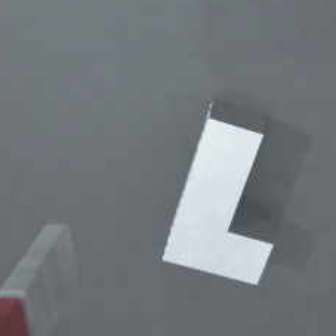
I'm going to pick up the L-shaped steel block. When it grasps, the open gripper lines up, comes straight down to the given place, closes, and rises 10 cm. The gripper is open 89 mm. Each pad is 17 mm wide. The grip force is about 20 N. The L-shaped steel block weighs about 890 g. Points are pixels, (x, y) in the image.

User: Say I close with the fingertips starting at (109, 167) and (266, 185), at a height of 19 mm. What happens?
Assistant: It's held firmly, and lifts cleanly.
